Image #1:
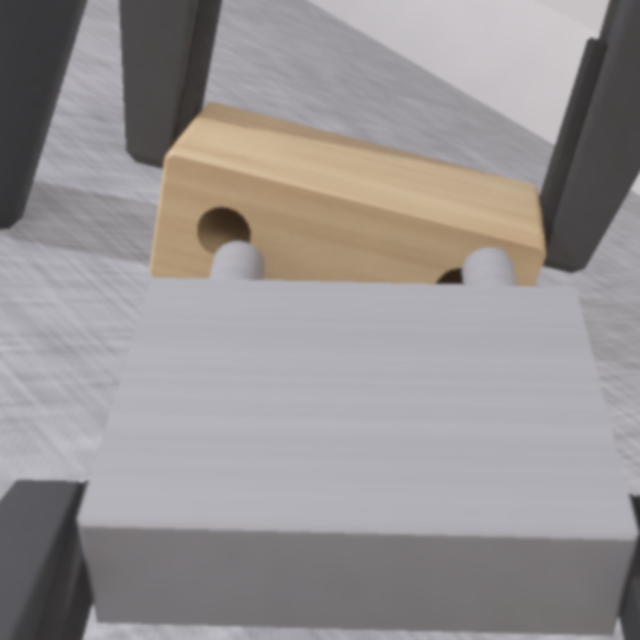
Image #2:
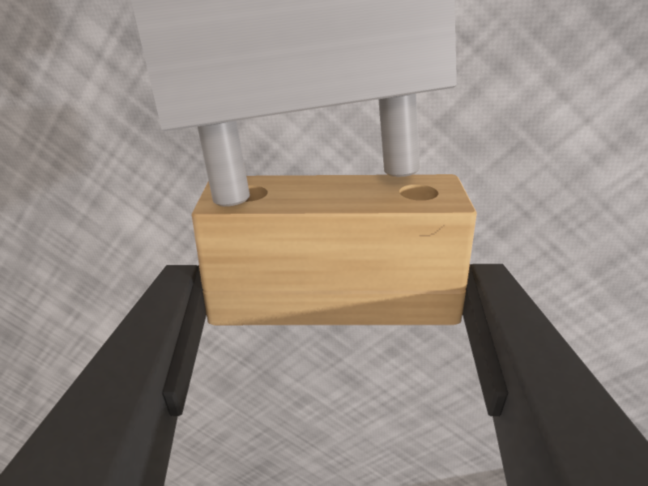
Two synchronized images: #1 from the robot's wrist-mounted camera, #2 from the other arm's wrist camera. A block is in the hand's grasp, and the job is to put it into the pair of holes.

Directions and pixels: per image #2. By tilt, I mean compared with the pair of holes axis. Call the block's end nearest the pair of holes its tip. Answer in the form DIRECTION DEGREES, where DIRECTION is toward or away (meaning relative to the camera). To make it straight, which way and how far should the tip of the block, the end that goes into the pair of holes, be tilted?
away 7
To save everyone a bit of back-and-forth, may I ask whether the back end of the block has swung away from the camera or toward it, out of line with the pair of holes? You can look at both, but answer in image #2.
Away
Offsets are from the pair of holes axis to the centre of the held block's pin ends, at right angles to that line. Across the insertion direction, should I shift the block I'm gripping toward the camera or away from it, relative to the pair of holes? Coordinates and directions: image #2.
I should shift it away from the camera.
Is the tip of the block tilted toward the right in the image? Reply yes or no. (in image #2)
yes
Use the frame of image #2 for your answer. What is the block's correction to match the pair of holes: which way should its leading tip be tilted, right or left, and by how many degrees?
Left, 6 degrees
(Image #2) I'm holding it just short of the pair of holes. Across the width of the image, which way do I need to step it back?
To the right.
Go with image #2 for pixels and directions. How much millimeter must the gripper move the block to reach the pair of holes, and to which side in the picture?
2.8 mm to the right
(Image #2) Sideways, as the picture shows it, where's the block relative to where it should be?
Too far left
